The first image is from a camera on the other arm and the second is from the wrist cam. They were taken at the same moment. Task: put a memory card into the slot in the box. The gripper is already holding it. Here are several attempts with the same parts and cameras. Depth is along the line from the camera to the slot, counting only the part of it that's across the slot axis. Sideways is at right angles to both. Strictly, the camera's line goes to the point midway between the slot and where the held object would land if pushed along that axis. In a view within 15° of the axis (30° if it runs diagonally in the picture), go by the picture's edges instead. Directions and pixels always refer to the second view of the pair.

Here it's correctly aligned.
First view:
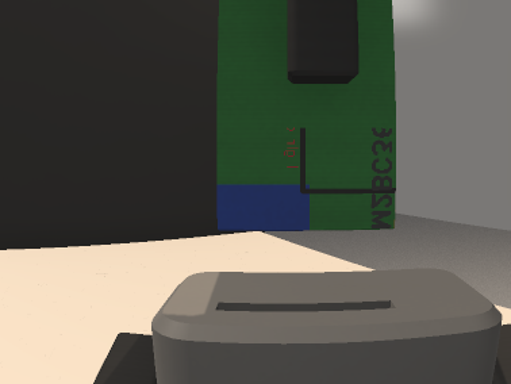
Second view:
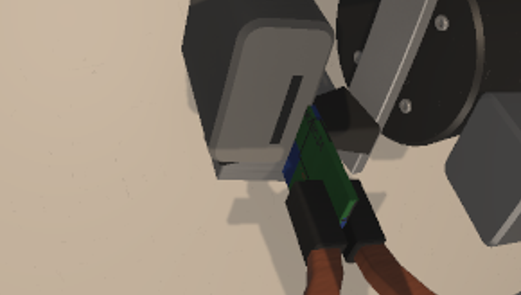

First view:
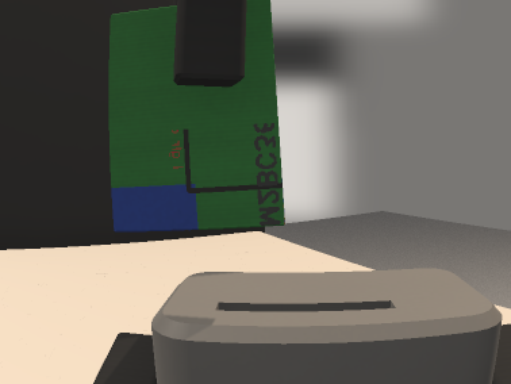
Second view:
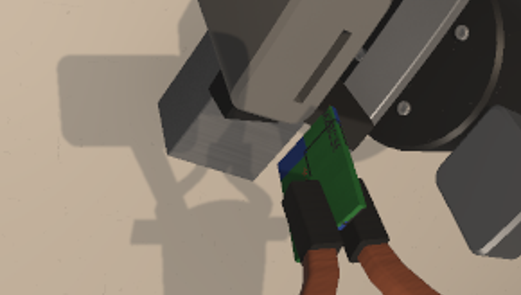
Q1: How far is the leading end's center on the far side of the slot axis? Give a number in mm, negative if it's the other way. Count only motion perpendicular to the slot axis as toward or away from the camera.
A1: 8.8

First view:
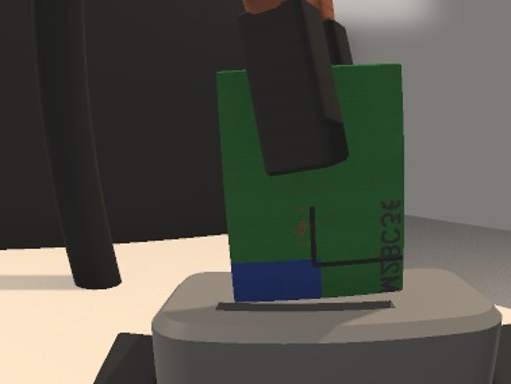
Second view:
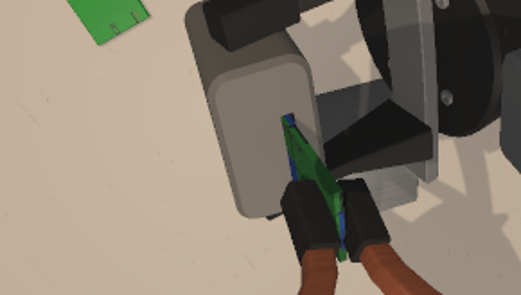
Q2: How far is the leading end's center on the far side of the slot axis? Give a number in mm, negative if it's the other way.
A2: -2.1
